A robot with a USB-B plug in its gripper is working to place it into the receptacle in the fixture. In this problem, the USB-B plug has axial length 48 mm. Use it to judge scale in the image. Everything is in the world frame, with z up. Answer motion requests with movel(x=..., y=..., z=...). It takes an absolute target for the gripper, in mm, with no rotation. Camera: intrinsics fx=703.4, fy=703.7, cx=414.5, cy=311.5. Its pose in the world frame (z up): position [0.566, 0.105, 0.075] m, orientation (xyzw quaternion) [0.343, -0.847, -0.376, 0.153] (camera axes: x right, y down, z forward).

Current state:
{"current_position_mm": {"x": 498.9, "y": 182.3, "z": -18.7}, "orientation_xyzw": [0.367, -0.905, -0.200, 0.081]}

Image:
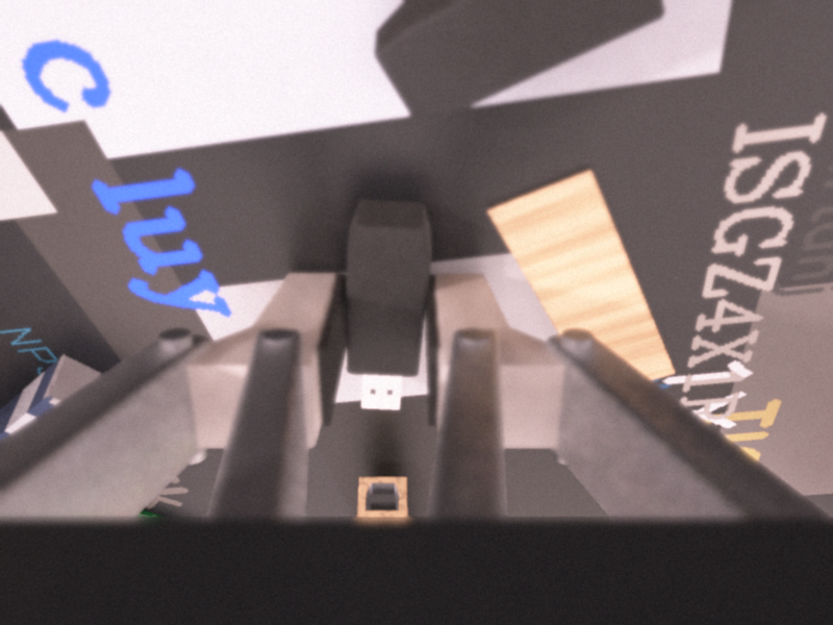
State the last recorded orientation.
[0.367, -0.905, -0.200, 0.081]
